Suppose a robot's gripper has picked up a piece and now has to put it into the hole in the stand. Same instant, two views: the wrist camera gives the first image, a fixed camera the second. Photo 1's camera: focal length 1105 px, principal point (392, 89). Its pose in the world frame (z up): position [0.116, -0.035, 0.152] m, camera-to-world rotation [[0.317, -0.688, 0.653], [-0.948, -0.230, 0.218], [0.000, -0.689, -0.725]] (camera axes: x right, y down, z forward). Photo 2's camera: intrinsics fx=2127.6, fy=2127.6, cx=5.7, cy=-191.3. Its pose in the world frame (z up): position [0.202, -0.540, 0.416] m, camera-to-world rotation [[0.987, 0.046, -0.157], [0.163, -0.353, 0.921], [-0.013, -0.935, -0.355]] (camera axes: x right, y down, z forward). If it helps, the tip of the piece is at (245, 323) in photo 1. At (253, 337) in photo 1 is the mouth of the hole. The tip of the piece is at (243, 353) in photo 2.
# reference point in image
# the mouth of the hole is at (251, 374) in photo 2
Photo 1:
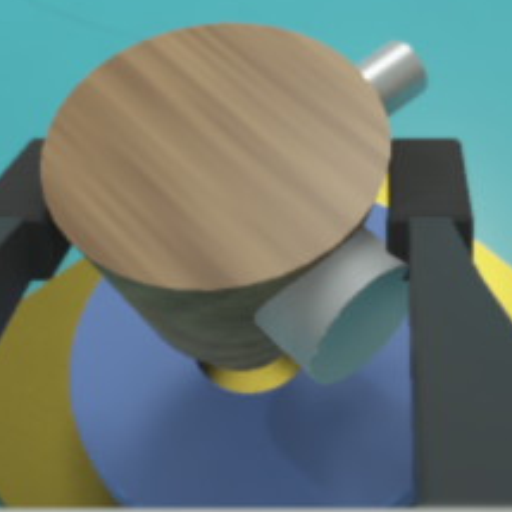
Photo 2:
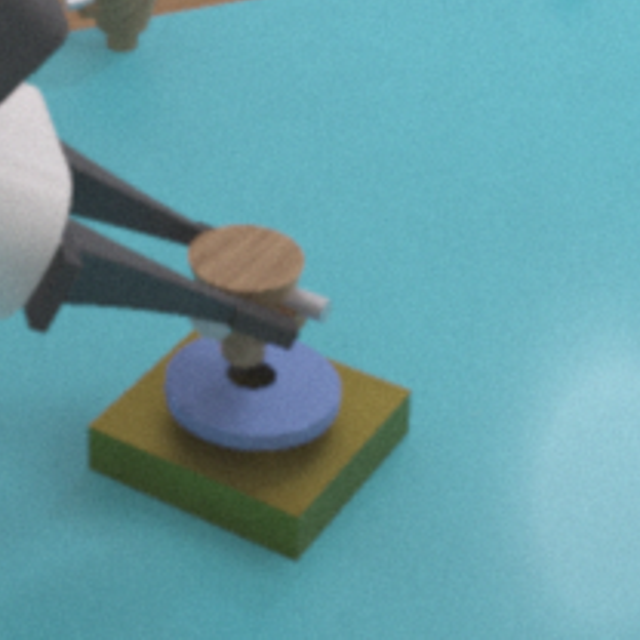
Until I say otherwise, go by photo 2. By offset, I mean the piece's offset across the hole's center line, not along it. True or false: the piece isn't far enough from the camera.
True
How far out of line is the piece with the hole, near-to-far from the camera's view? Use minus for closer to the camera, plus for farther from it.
-0.7 mm
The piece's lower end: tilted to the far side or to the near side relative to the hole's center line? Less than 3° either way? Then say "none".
none
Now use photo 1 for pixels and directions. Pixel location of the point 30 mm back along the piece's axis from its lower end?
(222, 170)
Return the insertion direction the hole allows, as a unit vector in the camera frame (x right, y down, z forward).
[0.00, 0.69, 0.73]
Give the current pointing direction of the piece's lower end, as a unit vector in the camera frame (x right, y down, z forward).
[-0.02, 0.68, 0.73]
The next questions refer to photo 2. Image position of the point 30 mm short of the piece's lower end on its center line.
(245, 269)
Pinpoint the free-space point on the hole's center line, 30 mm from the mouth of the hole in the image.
(254, 289)
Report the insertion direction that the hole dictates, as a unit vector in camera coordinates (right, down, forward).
[0.01, 0.93, 0.36]
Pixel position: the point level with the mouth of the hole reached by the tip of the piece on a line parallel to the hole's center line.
(242, 375)
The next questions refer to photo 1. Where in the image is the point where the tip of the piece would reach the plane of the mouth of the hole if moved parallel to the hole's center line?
(251, 355)
